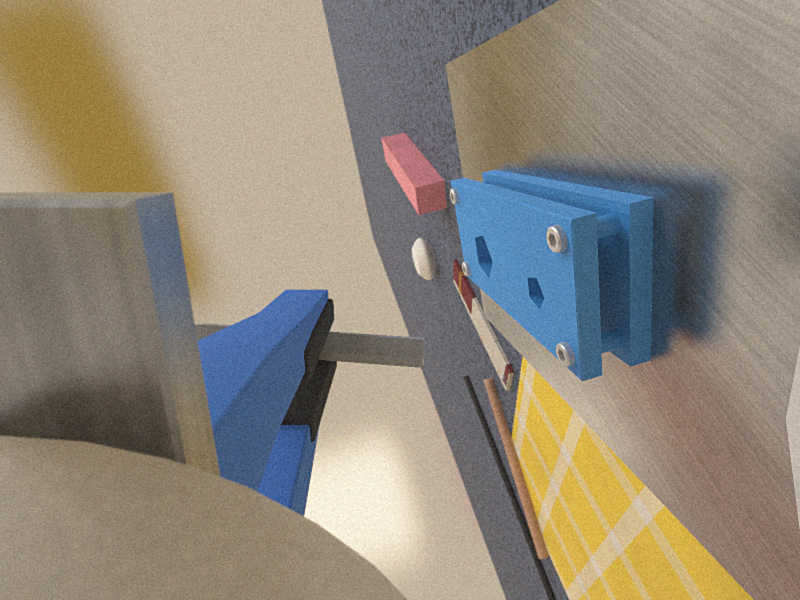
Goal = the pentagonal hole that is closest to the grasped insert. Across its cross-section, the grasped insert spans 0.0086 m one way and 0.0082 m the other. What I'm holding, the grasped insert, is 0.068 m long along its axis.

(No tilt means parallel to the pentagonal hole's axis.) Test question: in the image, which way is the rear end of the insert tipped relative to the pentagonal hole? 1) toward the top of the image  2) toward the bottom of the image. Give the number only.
1
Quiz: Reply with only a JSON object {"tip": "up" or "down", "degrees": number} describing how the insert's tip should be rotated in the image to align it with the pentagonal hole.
{"tip": "up", "degrees": 20}
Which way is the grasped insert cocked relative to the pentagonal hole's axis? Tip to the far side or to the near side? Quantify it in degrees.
near side, 11 deg
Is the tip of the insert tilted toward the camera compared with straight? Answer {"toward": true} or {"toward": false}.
{"toward": true}
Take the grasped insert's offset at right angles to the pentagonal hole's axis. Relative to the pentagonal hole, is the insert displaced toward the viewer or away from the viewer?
Away from the viewer
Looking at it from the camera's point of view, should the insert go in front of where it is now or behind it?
front
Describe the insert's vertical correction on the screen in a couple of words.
Move it up
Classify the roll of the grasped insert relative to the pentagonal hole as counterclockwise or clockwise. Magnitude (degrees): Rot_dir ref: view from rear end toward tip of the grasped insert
counterclockwise, 4 deg
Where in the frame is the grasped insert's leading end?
(423, 351)
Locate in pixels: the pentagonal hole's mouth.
(535, 291)
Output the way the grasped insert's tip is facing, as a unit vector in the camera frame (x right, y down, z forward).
[0.99, 0.05, -0.13]
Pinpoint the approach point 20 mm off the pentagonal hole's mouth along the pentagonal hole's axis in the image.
(469, 310)
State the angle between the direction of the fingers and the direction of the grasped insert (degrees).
98 deg
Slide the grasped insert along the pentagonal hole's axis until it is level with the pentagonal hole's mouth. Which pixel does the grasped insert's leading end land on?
(541, 317)
